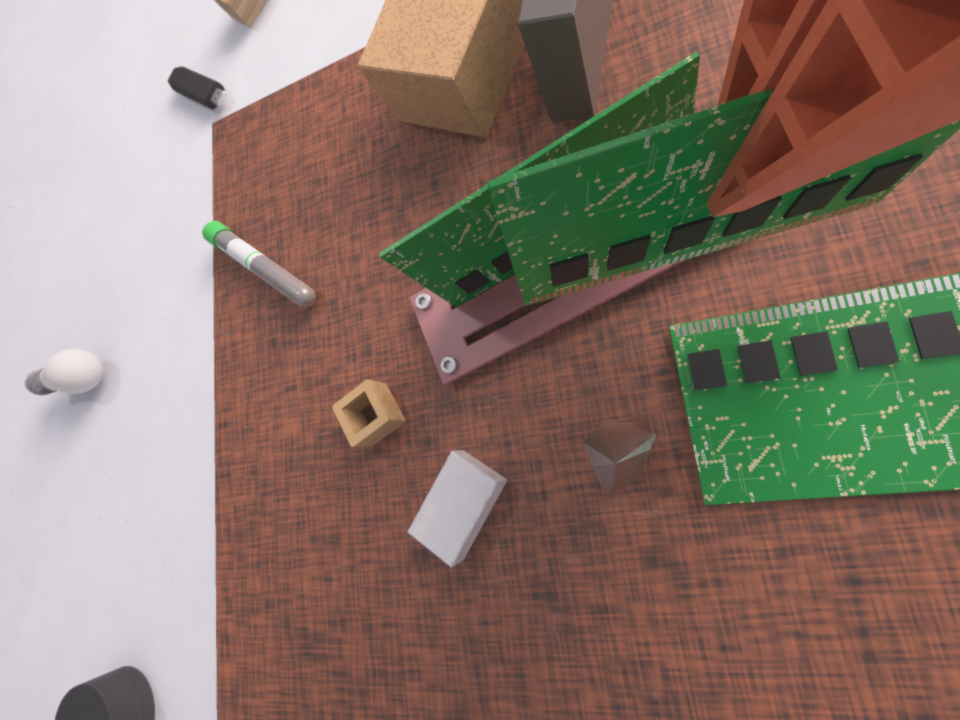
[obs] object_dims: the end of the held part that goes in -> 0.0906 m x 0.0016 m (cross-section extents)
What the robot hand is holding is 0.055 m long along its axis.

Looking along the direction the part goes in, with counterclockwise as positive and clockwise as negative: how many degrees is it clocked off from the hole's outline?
-10°
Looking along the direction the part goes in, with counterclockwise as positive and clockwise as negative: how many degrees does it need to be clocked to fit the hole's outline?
10°
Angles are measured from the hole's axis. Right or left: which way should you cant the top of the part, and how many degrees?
Left, 10 degrees
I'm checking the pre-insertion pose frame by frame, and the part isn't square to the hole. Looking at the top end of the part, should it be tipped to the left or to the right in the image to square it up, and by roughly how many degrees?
To the left, about 10°
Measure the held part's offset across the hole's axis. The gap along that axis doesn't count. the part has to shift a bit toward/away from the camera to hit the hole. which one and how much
away, 9.6 mm
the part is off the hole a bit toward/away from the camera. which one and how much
toward, 9.6 mm
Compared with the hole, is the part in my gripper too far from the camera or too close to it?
It's too close to the camera.
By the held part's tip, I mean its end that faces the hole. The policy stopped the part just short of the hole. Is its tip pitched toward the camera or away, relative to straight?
Its tip is pitched toward the camera.
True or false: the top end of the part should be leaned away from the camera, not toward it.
False
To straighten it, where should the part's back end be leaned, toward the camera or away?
It should be leaned toward the camera.
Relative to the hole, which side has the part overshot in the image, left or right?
Right
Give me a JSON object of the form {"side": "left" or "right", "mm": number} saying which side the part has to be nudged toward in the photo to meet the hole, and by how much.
{"side": "left", "mm": 31.4}
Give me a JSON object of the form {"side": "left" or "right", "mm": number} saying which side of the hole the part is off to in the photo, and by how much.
{"side": "right", "mm": 31.4}
